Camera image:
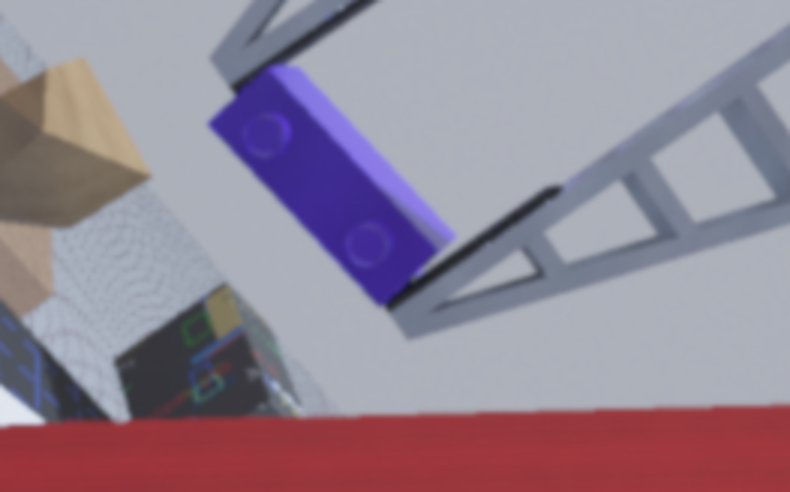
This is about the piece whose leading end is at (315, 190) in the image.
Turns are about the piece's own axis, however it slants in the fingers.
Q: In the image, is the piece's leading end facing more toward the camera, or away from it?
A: toward
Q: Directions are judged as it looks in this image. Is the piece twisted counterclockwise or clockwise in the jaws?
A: counterclockwise
